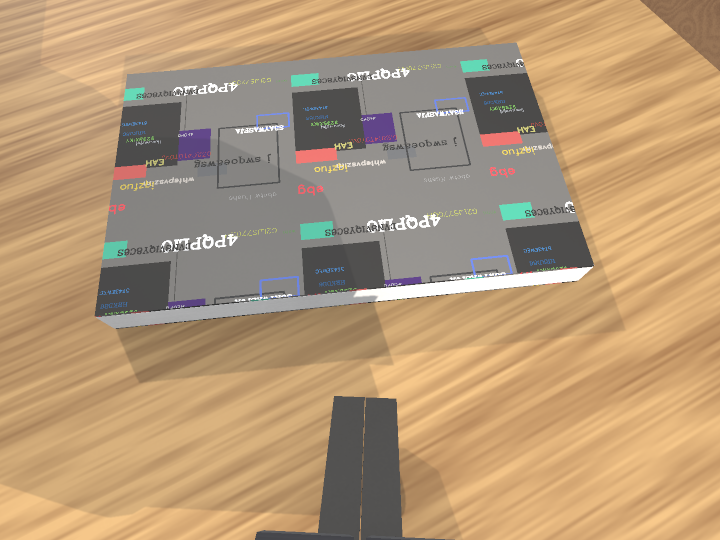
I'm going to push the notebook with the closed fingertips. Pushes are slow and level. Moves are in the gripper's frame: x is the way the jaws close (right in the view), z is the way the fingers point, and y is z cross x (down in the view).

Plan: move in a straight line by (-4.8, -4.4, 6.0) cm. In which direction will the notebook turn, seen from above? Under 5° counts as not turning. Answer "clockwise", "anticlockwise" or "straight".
clockwise
